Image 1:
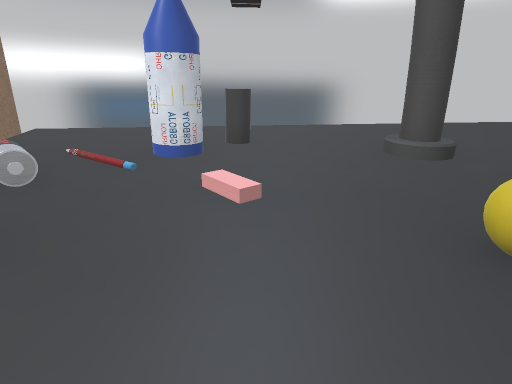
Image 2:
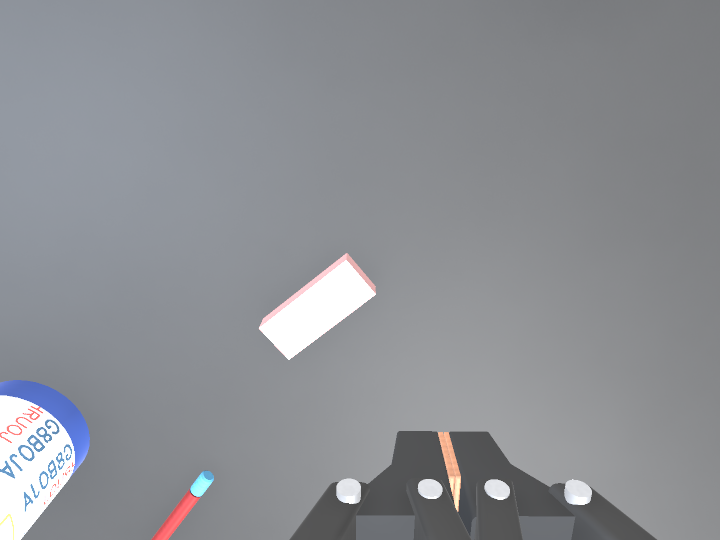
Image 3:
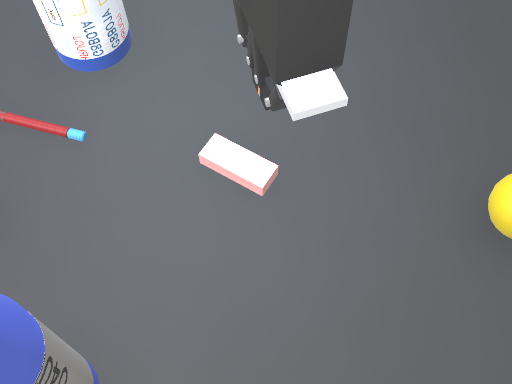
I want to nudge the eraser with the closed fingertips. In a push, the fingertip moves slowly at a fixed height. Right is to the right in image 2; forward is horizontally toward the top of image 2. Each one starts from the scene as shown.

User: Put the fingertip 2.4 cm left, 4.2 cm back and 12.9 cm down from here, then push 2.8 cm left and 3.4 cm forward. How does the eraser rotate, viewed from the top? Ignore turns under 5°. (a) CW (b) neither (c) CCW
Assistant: a

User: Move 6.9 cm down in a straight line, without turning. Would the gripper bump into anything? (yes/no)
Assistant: no

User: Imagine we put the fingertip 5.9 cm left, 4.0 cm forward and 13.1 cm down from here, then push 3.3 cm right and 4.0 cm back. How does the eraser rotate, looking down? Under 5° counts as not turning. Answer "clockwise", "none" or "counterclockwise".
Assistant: clockwise
